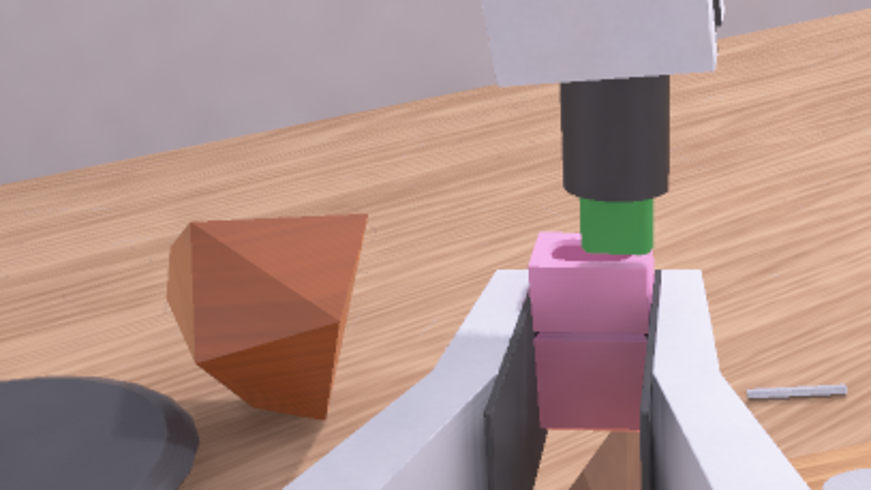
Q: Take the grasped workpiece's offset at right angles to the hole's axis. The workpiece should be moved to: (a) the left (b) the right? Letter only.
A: a

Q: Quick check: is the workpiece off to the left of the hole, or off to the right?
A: It's off to the right.

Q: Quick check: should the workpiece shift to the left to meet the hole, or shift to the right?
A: It should shift to the left.

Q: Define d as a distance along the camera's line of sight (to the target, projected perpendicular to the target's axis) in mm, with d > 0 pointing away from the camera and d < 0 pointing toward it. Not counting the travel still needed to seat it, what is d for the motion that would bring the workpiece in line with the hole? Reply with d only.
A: 3.3

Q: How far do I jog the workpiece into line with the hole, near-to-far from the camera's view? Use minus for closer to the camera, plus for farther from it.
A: +3.3 mm

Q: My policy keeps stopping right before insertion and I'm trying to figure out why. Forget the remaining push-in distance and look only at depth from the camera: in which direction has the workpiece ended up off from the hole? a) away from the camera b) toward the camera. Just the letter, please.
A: b
